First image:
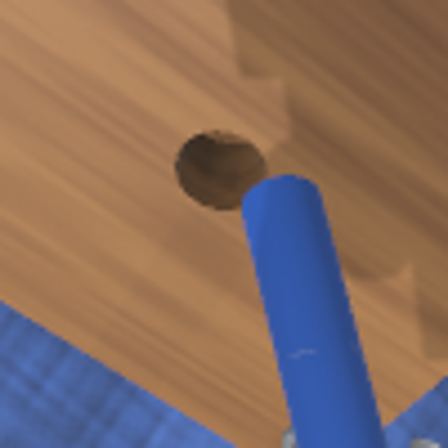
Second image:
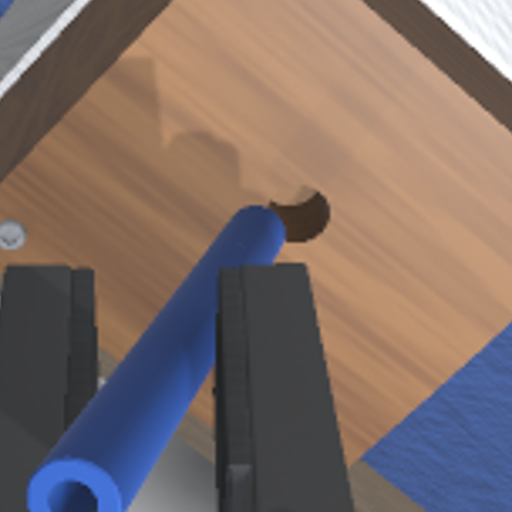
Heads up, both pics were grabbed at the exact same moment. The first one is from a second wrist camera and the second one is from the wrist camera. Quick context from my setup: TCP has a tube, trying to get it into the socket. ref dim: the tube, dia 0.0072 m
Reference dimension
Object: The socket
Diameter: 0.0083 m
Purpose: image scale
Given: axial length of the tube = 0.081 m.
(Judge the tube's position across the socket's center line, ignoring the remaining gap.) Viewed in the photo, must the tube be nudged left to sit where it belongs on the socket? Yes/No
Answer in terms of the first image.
Yes
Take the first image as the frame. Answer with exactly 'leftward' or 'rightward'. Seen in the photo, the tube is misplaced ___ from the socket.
rightward
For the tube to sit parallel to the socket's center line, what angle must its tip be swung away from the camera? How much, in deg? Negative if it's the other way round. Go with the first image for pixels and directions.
11
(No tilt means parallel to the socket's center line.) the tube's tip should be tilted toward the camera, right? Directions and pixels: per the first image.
no
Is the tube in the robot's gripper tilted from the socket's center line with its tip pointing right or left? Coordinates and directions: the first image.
Left
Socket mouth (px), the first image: (221, 171)
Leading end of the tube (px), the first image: (281, 204)
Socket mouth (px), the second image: (297, 214)
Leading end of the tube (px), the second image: (256, 233)
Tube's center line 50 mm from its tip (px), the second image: (167, 366)
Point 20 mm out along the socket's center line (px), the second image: (313, 294)
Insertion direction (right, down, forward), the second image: [0.01, -0.29, 0.96]
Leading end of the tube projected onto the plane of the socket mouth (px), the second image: (253, 215)
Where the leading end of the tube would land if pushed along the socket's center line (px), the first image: (284, 172)
